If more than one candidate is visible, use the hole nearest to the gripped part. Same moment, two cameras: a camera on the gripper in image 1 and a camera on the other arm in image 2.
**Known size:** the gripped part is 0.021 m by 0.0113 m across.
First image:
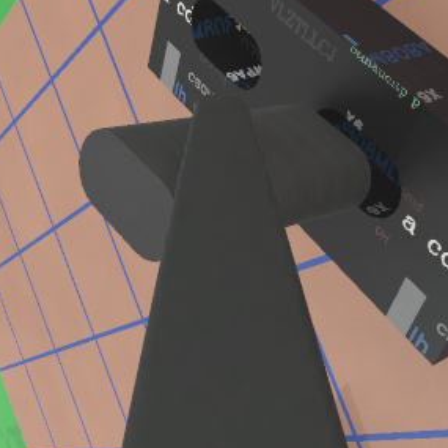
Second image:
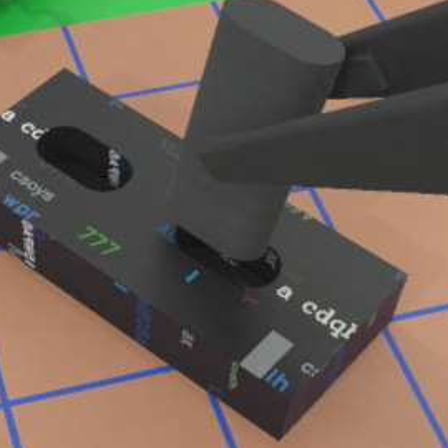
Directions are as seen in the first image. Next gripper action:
Swing the gripped part's back end 4.7° down in the image and 10.9° farther from the camera, pivoting on its tip. Move the gripped part 2.6 mm down in the image and 2.0 mm closer to the camera. Then push it straight in.

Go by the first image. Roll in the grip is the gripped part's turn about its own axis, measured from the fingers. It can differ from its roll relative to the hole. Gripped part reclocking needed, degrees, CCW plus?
+8.5°

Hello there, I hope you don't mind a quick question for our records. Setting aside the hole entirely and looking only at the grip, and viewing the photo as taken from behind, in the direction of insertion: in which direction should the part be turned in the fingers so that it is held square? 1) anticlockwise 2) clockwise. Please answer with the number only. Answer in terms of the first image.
1
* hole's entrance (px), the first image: (352, 162)
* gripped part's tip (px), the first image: (319, 156)
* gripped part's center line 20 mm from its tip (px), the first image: (232, 173)
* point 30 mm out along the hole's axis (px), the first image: (200, 215)
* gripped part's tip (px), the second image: (215, 224)
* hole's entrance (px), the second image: (227, 249)
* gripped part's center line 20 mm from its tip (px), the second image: (247, 133)
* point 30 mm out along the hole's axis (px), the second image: (248, 123)
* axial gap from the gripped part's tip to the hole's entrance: 4.2 mm
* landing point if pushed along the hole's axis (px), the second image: (213, 240)
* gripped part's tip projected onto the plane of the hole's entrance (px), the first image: (338, 150)

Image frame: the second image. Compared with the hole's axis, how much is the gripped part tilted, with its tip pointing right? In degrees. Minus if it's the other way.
-8.5

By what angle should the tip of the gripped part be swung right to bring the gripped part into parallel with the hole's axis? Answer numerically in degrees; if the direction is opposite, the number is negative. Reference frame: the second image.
8.5
